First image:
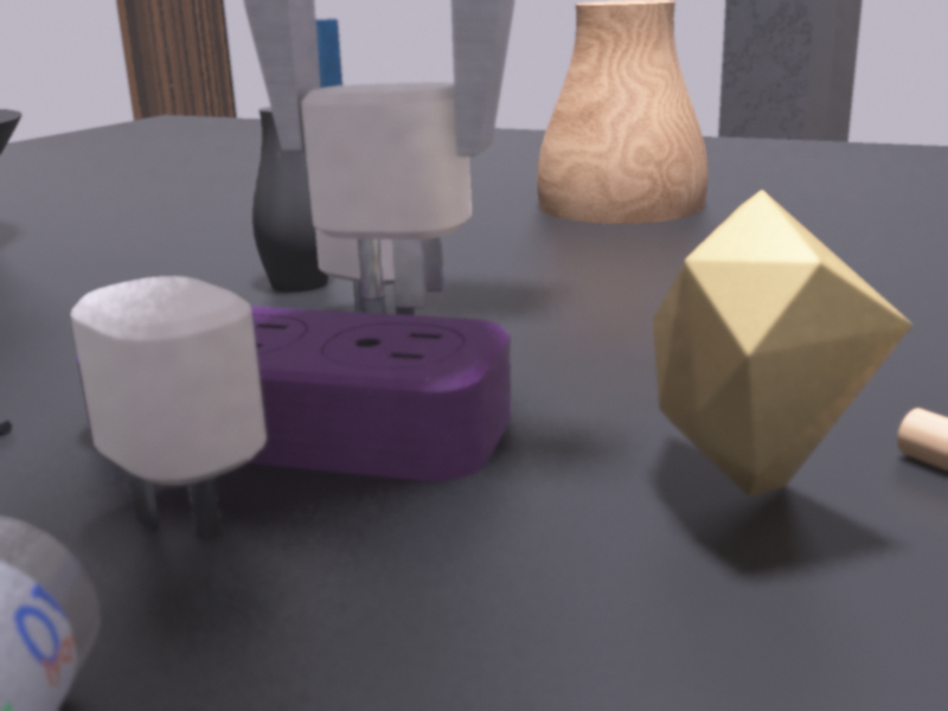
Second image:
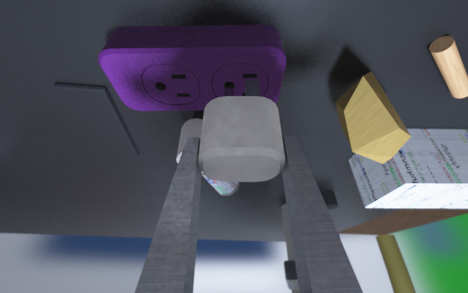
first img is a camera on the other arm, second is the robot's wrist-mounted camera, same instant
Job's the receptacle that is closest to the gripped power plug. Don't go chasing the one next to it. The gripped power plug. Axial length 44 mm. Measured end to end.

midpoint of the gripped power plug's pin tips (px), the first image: (398,298)
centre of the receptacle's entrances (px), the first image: (393,344)
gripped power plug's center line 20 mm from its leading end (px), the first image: (392,206)
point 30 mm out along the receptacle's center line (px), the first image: (384,206)
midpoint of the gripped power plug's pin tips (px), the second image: (240,90)
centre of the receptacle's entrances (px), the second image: (240,85)
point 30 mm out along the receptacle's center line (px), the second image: (241,129)
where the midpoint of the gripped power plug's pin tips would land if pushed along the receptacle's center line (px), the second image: (240,78)
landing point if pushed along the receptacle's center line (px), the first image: (401,337)
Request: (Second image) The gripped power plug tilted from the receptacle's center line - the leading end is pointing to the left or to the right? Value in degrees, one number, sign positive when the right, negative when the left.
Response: 1.0
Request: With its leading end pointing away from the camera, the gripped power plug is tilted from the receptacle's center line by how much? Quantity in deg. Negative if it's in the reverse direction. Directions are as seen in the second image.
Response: 0.8
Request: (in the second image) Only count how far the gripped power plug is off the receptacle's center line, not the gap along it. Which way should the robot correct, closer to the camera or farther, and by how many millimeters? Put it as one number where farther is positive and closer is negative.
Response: +5 mm
